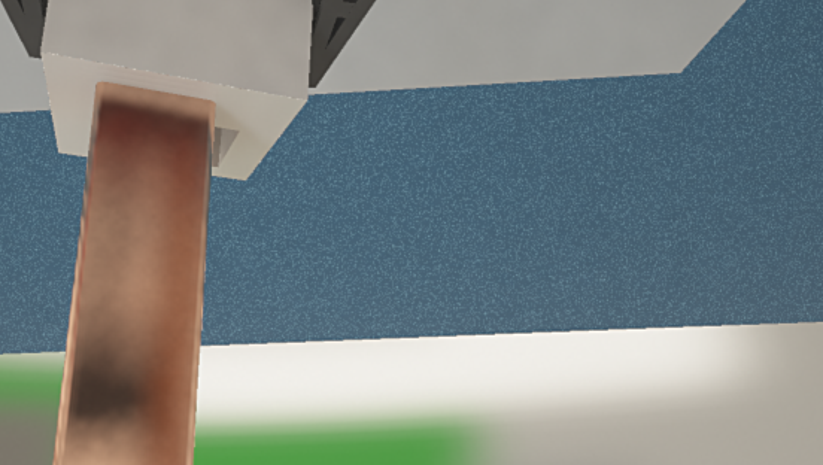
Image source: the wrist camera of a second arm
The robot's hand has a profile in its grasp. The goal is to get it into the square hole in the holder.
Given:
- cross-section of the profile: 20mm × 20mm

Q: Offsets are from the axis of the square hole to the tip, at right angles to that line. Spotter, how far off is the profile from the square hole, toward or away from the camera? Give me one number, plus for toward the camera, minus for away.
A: +12.0 mm
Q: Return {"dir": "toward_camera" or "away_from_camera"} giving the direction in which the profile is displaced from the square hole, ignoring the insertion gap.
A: {"dir": "toward_camera"}
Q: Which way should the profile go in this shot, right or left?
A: It should go right.
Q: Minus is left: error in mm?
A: -5.2 mm
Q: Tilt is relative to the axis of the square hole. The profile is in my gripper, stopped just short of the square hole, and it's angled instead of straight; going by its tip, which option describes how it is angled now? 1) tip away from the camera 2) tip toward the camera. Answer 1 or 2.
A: 1
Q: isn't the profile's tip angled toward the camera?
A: no
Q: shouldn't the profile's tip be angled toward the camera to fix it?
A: yes
